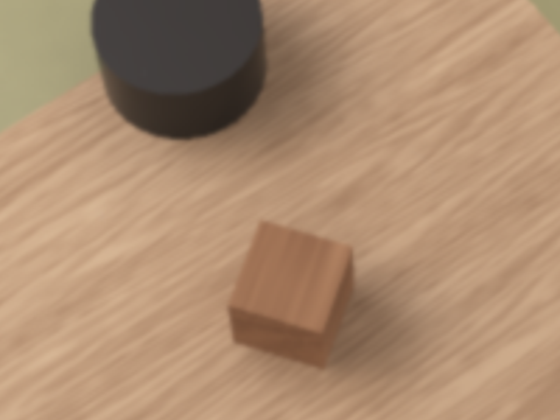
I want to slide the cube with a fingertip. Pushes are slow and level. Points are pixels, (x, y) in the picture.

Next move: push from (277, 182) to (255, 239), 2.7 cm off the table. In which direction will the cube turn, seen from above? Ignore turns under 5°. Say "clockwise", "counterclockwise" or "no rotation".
counterclockwise
